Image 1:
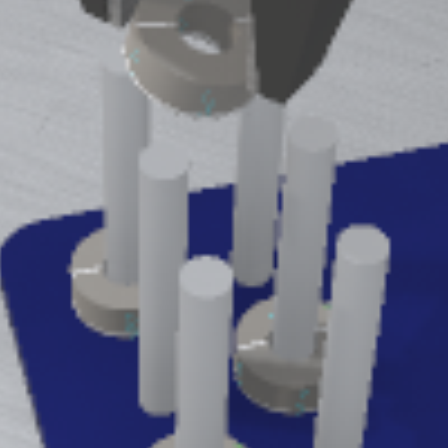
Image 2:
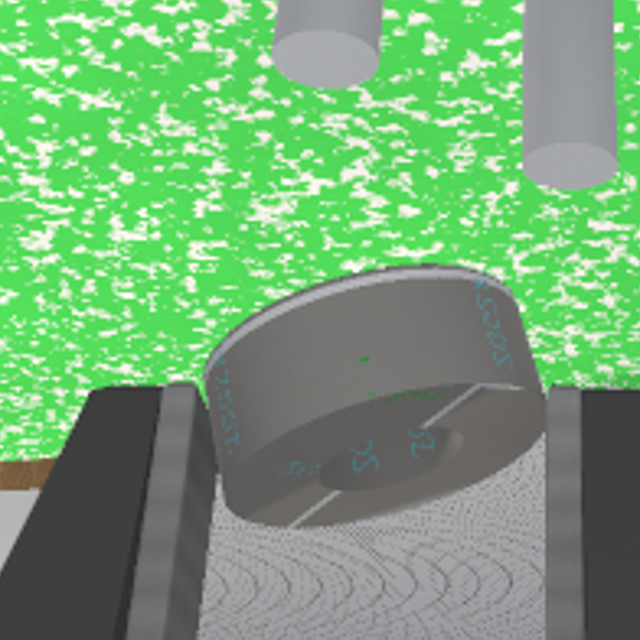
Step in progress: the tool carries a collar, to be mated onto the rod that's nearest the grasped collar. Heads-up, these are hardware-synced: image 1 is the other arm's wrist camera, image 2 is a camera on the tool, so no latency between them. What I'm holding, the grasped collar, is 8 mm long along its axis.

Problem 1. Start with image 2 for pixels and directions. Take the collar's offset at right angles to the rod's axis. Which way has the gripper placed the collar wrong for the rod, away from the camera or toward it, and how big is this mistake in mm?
Toward the camera, 1.3 mm.

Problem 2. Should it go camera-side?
No.

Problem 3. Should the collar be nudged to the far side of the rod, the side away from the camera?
Yes

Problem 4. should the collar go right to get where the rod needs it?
no

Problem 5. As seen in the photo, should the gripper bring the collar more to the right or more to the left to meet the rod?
It should bring it more to the left.

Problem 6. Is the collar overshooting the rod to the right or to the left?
right

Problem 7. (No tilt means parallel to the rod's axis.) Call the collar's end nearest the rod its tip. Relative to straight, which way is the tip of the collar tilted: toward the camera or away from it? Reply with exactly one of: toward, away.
away

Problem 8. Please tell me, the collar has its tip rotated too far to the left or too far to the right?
Too far to the left.
